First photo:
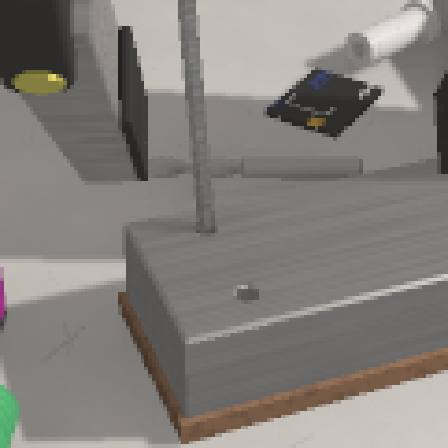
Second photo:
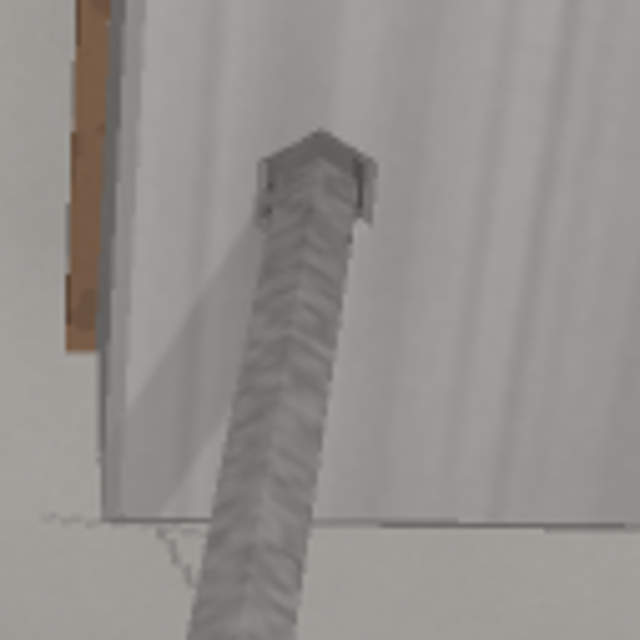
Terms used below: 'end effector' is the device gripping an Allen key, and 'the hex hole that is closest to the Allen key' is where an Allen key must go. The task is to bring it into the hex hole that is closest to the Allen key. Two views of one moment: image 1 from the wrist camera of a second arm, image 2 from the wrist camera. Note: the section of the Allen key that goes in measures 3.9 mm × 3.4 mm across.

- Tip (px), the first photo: (206, 226)
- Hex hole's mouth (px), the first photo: (206, 228)
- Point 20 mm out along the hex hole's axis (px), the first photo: (206, 150)
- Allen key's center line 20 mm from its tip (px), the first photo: (199, 142)
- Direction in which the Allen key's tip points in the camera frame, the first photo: [0.07, 0.87, 0.48]
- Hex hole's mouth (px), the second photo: (315, 195)
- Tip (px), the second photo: (316, 198)
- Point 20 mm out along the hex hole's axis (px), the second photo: (356, 424)
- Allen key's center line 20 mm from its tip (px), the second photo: (275, 441)
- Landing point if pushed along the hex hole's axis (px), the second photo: (315, 195)
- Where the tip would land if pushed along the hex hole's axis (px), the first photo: (206, 228)

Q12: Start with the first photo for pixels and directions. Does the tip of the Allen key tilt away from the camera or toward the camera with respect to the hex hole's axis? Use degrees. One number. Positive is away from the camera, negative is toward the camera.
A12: -7

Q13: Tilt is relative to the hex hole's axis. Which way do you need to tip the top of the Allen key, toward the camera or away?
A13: toward

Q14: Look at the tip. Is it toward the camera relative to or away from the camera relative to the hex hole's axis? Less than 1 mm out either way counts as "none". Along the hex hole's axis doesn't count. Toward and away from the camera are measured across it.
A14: none

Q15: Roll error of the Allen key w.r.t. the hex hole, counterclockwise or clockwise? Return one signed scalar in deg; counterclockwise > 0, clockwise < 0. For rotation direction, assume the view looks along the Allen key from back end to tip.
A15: -1

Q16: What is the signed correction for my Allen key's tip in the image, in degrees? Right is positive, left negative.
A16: -5°
